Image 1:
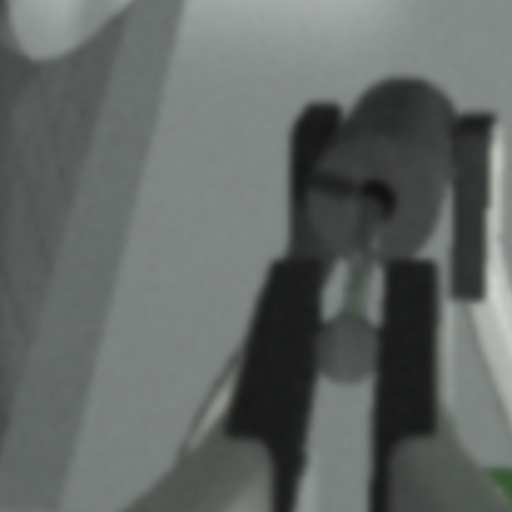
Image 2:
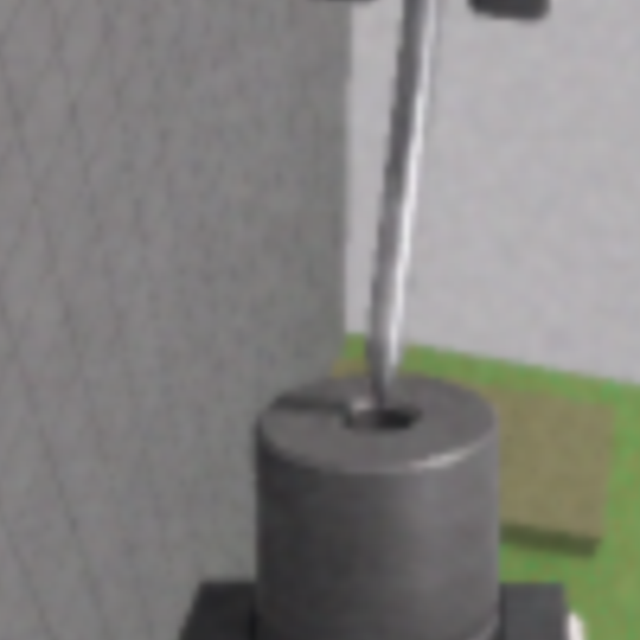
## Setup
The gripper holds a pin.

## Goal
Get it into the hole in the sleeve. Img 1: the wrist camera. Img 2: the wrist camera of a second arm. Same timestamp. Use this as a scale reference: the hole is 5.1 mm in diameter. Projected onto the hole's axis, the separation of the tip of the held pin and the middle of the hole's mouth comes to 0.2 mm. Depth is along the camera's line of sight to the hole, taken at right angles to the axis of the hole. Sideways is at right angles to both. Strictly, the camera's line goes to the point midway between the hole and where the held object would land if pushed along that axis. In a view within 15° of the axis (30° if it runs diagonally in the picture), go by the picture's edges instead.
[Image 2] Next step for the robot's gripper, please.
Tilt the pin's tail end 6.2° left, pivoting on its tip. Then push it straight in.
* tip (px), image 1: (372, 196)
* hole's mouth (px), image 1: (372, 201)
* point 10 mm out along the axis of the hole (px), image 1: (357, 232)
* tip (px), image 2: (378, 408)
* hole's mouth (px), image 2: (377, 415)
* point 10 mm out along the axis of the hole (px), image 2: (377, 276)
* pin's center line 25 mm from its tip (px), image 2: (417, 58)
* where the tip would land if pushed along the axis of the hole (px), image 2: (378, 411)
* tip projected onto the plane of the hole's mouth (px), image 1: (372, 195)
